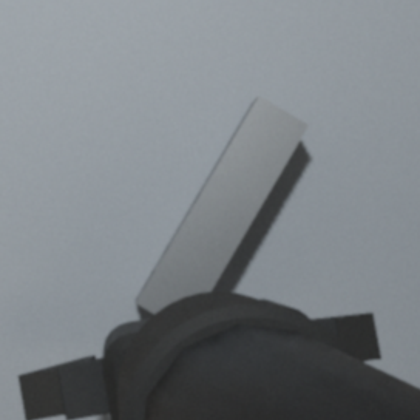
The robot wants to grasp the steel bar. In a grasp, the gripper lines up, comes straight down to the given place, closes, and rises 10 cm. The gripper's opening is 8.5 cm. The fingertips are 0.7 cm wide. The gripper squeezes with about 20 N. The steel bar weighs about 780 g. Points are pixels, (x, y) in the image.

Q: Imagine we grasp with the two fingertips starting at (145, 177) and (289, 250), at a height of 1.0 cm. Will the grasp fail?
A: No.
